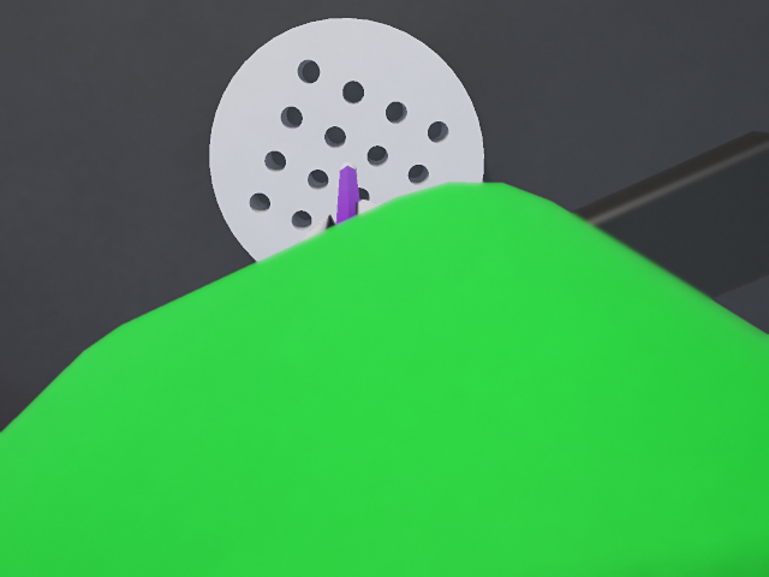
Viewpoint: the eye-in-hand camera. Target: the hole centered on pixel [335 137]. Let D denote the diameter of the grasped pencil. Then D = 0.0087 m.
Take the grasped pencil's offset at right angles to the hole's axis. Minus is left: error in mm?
7.2 mm
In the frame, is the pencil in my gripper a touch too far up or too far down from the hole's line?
down
